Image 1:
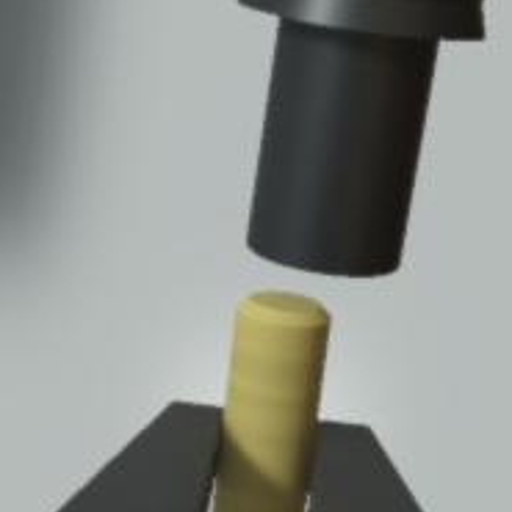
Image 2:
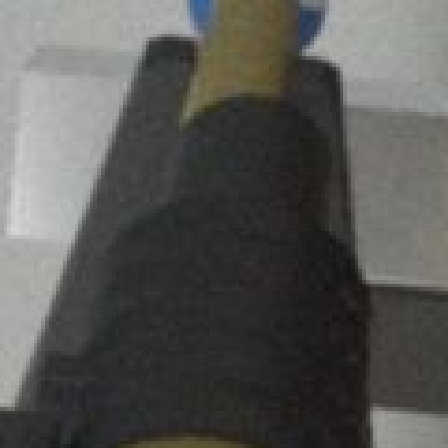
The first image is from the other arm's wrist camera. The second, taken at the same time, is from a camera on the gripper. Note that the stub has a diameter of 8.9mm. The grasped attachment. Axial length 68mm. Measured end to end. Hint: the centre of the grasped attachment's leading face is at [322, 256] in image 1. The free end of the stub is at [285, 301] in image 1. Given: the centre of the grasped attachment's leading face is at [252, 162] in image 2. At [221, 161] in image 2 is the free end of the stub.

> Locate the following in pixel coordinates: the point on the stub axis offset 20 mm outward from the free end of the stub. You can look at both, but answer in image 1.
[312, 88]

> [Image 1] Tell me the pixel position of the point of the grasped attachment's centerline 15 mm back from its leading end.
[347, 99]

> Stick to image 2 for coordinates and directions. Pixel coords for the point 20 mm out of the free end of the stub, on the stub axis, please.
[194, 287]

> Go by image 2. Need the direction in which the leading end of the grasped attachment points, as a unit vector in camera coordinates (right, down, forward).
[0.10, -0.53, 0.84]

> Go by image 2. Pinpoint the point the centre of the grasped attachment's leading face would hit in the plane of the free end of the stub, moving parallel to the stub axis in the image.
[257, 139]

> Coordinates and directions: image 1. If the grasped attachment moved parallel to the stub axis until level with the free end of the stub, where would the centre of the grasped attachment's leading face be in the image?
[317, 297]

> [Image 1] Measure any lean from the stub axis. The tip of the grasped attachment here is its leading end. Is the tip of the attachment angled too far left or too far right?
Too far left

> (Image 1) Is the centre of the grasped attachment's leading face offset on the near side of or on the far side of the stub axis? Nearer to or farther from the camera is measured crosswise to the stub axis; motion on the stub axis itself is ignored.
far side

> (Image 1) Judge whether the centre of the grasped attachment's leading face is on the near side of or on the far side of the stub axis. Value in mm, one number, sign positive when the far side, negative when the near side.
3.0
